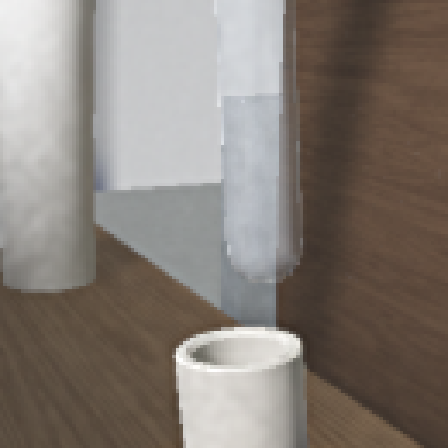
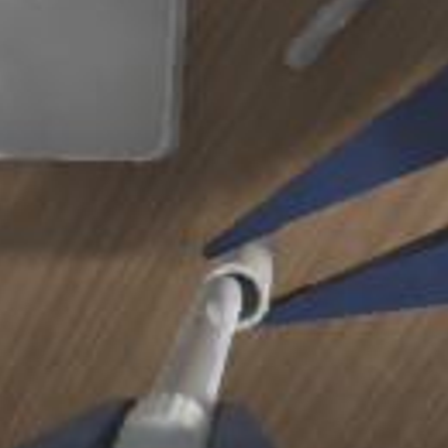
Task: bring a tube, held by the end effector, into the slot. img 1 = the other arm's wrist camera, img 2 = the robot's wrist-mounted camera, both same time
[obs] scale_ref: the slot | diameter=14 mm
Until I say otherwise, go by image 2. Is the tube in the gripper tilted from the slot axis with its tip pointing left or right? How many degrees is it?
0.0 degrees
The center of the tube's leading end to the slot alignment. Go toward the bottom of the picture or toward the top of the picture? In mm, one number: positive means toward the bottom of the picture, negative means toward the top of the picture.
4
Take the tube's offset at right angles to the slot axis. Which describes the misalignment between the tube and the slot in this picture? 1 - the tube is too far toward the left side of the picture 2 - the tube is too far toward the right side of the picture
1
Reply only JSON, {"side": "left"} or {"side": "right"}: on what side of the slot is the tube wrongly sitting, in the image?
{"side": "left"}
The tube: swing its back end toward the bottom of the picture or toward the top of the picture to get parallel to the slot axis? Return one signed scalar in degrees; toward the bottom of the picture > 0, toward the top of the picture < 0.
0.0
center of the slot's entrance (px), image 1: (238, 346)
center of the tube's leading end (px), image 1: (266, 281)
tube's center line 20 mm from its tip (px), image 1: (260, 141)
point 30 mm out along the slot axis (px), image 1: (226, 141)
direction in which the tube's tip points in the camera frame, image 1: [0.02, 0.96, 0.28]
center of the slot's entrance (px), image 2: (233, 297)
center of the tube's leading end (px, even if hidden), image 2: (222, 291)
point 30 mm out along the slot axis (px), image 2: (223, 327)
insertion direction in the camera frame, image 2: [0.01, -0.22, 0.97]
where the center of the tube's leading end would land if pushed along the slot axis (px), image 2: (225, 282)
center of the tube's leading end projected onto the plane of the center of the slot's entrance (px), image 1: (270, 346)
